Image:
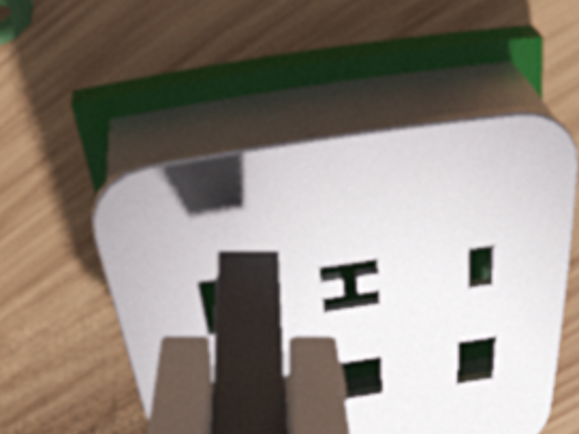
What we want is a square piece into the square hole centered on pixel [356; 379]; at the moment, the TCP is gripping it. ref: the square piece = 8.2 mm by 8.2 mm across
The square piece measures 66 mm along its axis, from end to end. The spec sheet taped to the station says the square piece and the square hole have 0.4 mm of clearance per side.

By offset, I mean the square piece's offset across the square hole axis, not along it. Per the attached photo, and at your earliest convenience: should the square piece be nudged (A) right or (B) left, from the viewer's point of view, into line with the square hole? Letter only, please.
A
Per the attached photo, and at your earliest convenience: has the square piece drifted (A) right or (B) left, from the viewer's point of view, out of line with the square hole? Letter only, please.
B
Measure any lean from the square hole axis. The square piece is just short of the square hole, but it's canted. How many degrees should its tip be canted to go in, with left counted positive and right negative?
+5°
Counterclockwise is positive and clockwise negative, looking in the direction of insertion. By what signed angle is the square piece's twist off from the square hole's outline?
-7°
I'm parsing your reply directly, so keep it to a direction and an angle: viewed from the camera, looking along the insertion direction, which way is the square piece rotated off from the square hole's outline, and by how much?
clockwise 7°
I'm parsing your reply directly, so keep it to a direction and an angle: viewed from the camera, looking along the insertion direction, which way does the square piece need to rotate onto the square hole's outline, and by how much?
counterclockwise 7°
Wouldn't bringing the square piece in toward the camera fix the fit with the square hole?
No
